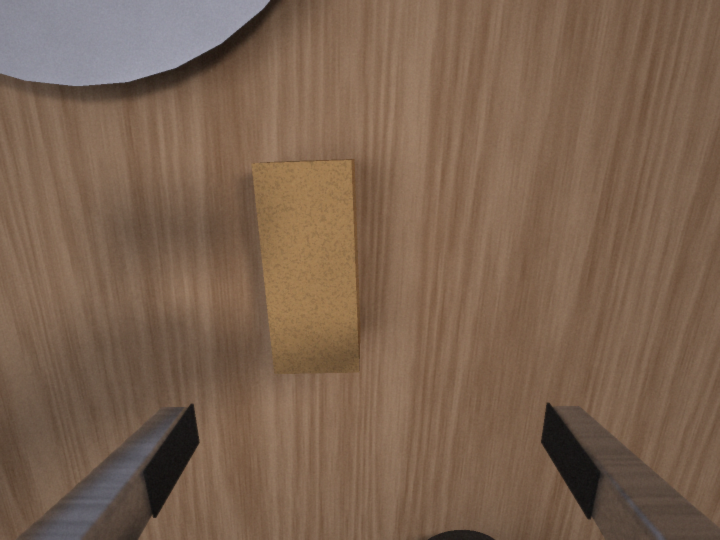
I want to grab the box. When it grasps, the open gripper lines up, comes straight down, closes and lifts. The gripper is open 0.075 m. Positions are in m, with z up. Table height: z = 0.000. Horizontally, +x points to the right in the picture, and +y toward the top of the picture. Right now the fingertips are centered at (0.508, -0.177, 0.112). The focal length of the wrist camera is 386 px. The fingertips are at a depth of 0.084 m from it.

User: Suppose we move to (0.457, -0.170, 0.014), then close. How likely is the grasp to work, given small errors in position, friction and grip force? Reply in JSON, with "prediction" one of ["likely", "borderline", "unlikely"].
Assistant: {"prediction": "unlikely"}
